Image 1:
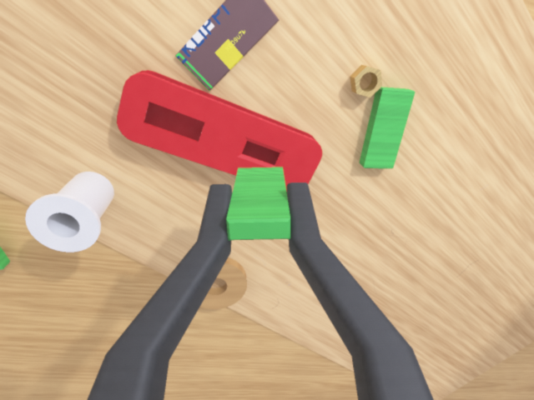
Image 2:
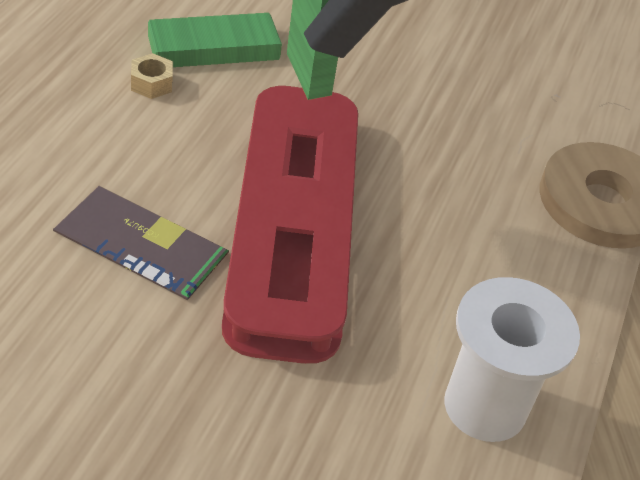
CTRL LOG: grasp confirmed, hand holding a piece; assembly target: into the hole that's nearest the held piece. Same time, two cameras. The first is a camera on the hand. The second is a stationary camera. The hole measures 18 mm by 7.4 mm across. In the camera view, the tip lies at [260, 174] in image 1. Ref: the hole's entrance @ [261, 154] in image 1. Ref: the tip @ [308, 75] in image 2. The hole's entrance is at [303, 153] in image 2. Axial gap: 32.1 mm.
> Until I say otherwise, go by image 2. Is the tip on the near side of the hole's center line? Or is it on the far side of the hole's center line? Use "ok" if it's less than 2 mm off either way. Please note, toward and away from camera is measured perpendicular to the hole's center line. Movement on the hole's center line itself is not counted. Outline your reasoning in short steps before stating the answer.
Image 2: tip at [308, 75], hole at [303, 153]
Image 1: tip at [260, 174], hole at [261, 154]
Let g be the gap along the axis, d the offset away from image 2's camera, and s the offset to the right in image 2
s ≈ -1.5 mm
In image 2 it looks 20.6 mm out along the axis: 0.74 g + 0.67 d = 20.6
In image 1 it looks -2.6 mm across the axis (right is positive): 0.77 d - 0.64 s = -2.6
Solving: g = 32.0 mm, d = -4.6 mm
Answer: near side
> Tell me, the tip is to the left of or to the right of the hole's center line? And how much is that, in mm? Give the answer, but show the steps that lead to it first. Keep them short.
Tip at [308, 75], hole at [303, 153]
Gap along the axis ≈ 32.1 mm
Pushed straight in, it lands at [296, 163]
Its miss has a component of 5.3 px left
Scale that way ≈ 3.45 px/mm
Offset = 5.3 / 3.45 = 1.5 mm
Answer: left, 1.5 mm
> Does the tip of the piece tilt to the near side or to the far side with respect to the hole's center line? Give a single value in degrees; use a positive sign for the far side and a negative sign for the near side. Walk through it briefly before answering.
Tip at [308, 75]
20 mm back along its center line: [316, 20]
If it were straight, that would be at [317, 13]
The difference has a component of 5.9 px to the near side
At about 2.33 px/mm, that's 5.9 / 2.33 = 2.5 mm
Its rear end leans asin(2.5 / 20) = 7° that way, so its tip points to the far side
Answer: 7
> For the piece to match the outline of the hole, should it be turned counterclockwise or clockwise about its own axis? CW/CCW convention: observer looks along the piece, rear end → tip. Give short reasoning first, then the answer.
Across its tip, its midline runs from [299, 77] to [318, 74]
Matched to the hole, that would run from [298, 74] to [318, 77]
So it's rolled about 24° counterclockwise
Answer: clockwise
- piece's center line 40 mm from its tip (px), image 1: [258, 227]
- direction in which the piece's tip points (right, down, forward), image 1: [-0.01, -0.42, 0.91]
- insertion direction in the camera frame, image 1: [-0.12, -0.46, 0.88]
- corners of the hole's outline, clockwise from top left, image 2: [293, 131], [317, 134], [313, 176], [288, 172]
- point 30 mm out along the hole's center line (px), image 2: [315, 72]
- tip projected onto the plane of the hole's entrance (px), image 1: [253, 148]
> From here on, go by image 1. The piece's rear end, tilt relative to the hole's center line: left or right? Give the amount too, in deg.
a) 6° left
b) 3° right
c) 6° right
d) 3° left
a
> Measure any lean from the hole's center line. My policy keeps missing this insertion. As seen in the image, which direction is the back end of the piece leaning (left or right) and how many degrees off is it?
Left, 6 degrees
